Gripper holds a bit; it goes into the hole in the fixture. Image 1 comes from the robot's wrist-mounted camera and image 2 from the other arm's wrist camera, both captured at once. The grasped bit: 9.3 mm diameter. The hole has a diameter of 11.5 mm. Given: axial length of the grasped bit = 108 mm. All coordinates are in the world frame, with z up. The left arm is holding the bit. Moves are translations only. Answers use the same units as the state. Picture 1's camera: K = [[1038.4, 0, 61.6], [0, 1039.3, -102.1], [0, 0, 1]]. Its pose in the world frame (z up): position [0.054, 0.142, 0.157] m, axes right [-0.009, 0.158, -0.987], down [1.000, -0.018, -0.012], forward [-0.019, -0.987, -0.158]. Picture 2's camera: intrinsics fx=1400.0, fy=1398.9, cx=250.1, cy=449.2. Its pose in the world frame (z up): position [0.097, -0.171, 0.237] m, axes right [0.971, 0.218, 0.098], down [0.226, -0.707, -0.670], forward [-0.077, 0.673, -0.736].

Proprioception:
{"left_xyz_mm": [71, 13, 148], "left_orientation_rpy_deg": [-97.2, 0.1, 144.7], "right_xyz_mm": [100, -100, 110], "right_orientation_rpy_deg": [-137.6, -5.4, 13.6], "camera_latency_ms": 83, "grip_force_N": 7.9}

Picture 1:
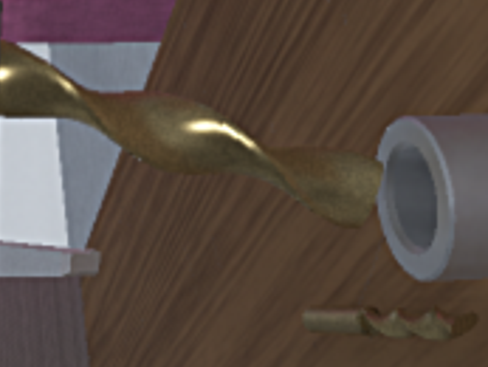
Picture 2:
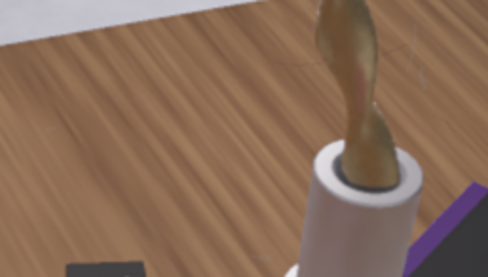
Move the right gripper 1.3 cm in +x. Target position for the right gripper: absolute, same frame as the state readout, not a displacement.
[113, -100, 110]
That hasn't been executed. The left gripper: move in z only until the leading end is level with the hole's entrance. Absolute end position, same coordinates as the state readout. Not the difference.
[71, 13, 145]
